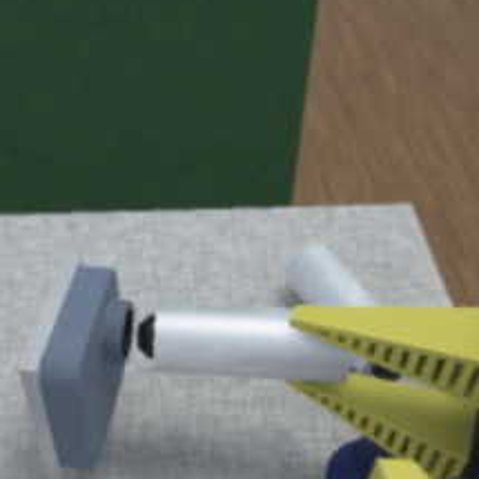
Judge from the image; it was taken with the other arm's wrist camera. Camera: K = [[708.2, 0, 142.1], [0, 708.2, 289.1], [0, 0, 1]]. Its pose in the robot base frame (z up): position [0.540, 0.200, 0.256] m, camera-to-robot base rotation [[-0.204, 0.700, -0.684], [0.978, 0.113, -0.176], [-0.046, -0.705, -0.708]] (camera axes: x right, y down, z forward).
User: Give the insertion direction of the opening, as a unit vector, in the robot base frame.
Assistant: [0.00, -1.00, 0.00]

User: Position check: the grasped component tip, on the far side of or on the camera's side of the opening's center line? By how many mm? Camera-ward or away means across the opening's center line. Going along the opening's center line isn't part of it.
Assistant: Unclear from this view: somewhere between 0.0 mm and 18.0 mm to the far side. A closer look or another angle would help.

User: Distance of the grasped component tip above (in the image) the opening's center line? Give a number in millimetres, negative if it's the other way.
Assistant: -0.5

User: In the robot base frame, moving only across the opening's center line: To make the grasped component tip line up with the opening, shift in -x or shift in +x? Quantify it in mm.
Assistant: 1.0 mm +x

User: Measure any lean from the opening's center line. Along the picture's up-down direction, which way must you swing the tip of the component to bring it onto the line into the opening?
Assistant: Upward

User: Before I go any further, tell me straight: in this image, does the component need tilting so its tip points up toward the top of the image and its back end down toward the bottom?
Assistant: Yes

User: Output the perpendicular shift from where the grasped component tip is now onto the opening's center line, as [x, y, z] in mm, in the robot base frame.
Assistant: [1.0, 0.0, 1.8]
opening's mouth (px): x=127, y=333
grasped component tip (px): x=137, y=335
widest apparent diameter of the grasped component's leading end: 23 px
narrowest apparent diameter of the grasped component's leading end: 2 px
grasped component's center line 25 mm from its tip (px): x=207, y=339
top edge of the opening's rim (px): x=130, y=308
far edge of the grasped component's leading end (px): x=138, y=335
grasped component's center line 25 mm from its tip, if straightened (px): x=206, y=344
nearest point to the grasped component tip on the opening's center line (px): x=137, y=334
